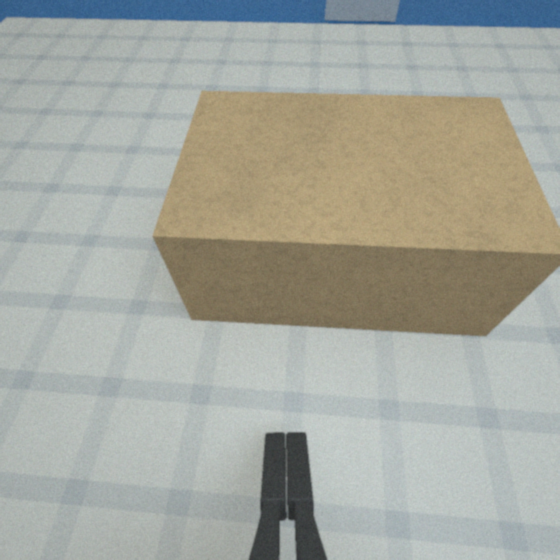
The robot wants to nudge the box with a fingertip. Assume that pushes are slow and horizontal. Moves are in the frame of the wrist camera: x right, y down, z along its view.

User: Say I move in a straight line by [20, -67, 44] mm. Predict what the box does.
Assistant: It slides along with almost no turn.
